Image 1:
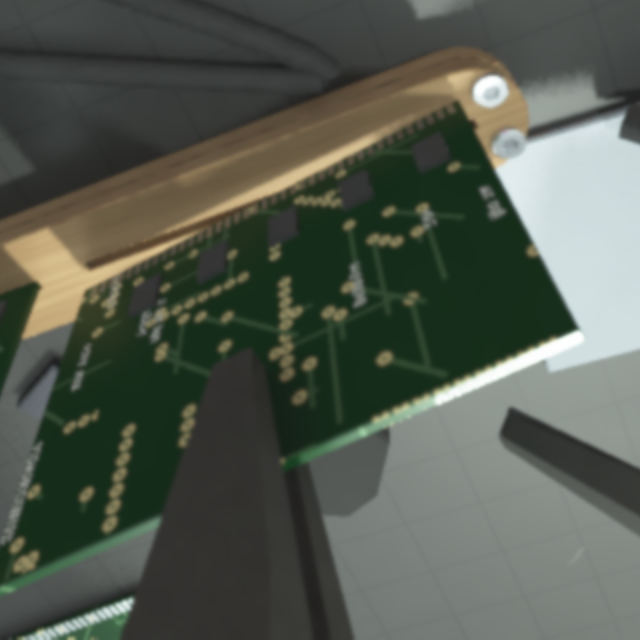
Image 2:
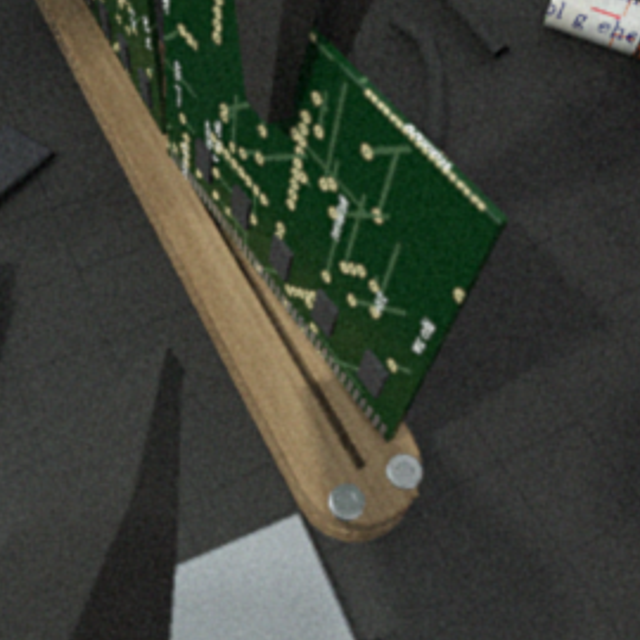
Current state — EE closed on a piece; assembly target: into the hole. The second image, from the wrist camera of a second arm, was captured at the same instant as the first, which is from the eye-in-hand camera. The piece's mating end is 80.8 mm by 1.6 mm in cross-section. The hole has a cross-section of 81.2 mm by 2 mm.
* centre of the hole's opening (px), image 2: [261, 295]
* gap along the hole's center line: 0.003 m
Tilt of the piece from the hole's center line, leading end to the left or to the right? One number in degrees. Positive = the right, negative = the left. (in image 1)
0.2
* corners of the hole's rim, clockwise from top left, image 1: [90, 261], [467, 122], [470, 130], [95, 268]
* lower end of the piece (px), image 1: [264, 201]
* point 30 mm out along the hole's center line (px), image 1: [274, 302]
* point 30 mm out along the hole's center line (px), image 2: [263, 203]
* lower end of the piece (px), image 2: [267, 280]
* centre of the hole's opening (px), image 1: [273, 198]
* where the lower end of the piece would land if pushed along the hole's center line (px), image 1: [265, 192]
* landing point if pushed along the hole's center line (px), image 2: [267, 289]
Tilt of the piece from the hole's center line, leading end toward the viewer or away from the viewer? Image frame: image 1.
away
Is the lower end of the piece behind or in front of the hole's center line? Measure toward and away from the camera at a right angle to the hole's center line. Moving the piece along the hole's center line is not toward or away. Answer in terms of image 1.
in front
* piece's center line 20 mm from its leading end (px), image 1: [264, 262]
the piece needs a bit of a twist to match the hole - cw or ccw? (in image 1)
cw
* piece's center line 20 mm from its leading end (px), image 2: [276, 219]
